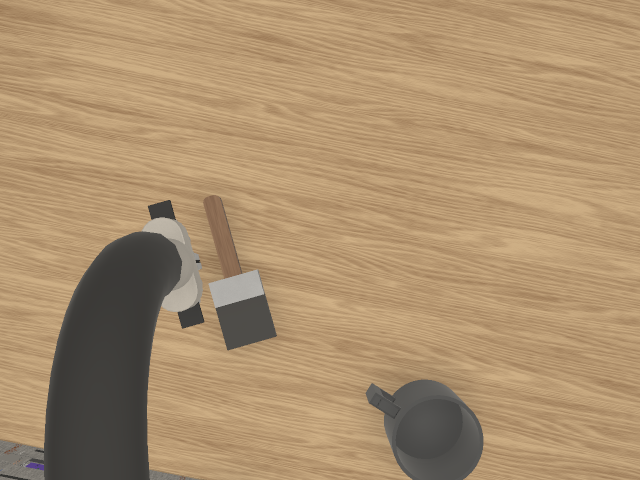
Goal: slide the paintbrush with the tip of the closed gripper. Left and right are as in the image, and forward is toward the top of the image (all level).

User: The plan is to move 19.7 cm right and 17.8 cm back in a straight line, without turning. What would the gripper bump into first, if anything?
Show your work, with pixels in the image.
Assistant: Path of the gripper's tip: [193, 262] to [386, 437]
Height above the table: 0.9 cm to 0.9 cm
After 1.9 cm, a finger hits the paintbrush at [215, 281].
Answer: The paintbrush
